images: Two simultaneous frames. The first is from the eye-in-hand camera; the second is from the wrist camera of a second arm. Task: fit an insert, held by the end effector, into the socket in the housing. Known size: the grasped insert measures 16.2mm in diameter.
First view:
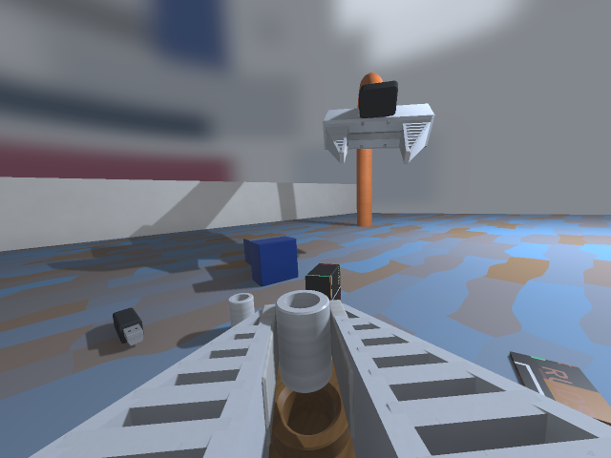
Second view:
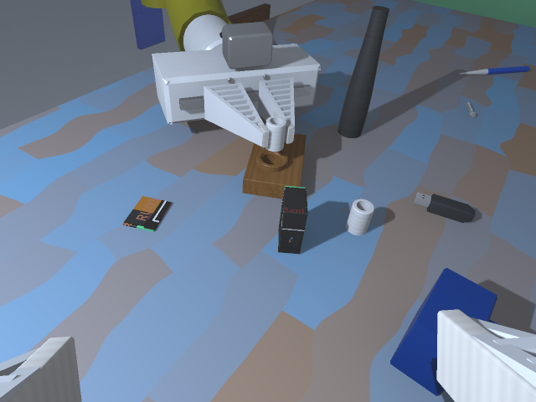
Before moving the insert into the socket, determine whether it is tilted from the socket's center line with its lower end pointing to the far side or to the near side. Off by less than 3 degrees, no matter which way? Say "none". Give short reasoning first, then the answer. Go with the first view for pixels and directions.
Lower end at [306, 370]
20 mm back along its center line: [302, 310]
If it were straight, that would be at [302, 311]
The difference has a component of 0.1 px to the far side
At about 1.63 px/mm, that's 0.1 / 1.63 = 0.1 mm
Its tail end leans asin(0.1 / 20) = 0° that way
Answer: none
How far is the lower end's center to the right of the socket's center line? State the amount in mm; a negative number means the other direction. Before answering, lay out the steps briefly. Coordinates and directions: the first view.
Lower end at [306, 370], socket at [308, 402]
Gap along the axis ≈ 11.4 mm
Pushed straight in, it lands at [307, 402]
Its miss has a component of 1.0 px left
Scale that way ≈ 3.11 px/mm
Offset = 1.0 / 3.11 = 0.3 mm
Answer: -0.3
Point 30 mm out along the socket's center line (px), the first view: [304, 315]
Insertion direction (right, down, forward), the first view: [0.05, 0.99, 0.13]
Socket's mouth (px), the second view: [272, 157]
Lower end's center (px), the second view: [273, 146]
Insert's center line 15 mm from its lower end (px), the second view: [275, 130]
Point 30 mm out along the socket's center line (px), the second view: [275, 126]
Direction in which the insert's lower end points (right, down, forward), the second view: [-0.08, 0.74, 0.67]
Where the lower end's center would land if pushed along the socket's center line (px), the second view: [272, 157]
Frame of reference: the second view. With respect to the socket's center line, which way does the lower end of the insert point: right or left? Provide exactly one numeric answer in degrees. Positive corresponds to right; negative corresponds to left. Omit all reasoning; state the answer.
0
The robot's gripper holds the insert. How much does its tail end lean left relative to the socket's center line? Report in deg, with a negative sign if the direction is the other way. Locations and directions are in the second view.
0
